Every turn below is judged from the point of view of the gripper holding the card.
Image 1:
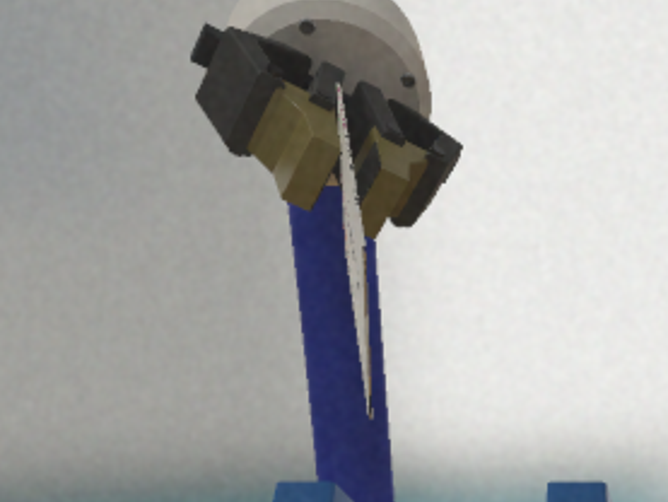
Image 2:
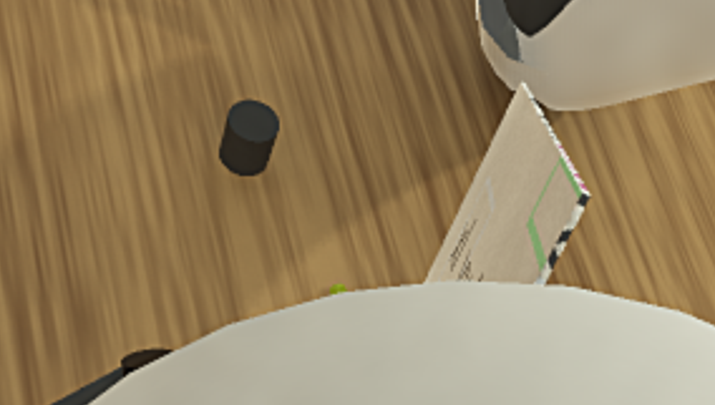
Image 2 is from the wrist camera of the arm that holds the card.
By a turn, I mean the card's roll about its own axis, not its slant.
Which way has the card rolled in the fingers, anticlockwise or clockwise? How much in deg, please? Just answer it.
27° clockwise
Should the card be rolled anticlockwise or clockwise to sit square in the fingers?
anticlockwise
